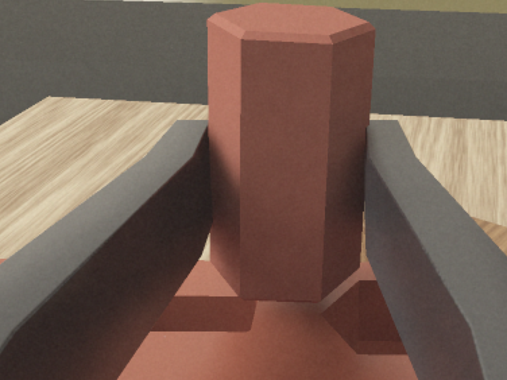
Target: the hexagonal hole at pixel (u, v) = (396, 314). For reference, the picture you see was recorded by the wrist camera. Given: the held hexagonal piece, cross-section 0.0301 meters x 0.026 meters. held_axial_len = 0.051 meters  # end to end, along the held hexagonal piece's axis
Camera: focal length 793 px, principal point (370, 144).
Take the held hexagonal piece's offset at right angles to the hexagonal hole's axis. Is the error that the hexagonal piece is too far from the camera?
Yes
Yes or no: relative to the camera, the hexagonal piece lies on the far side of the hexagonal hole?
Yes
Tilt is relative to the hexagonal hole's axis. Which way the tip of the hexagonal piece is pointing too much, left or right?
It points too much to the left.
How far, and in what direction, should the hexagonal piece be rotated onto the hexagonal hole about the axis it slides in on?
2 degrees clockwise
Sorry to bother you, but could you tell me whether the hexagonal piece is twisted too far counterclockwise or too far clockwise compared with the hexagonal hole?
Counterclockwise
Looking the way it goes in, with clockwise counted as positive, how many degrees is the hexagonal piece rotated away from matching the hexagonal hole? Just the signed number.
-2
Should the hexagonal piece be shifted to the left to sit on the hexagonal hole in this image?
No
